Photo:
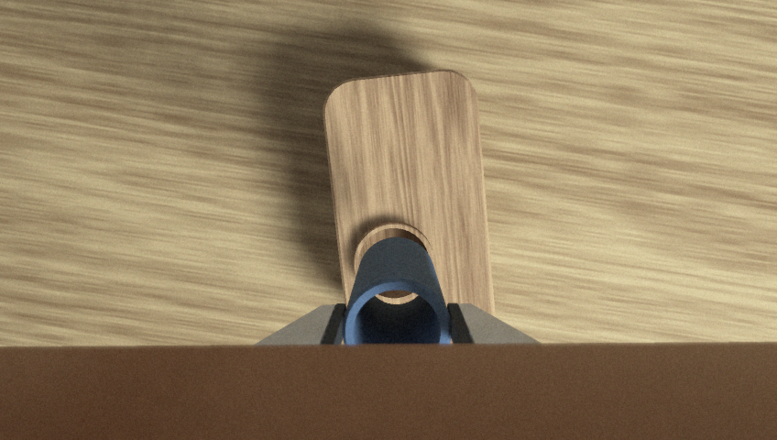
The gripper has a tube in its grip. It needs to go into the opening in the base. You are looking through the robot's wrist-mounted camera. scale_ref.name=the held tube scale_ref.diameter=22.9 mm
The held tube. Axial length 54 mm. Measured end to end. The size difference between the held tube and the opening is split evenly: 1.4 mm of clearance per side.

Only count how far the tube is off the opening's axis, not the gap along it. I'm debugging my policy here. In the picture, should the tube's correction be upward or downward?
Downward
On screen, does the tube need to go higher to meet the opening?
No
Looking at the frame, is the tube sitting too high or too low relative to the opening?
Too high
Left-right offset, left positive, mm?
-1 mm
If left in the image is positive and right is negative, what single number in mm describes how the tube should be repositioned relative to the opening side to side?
+1 mm
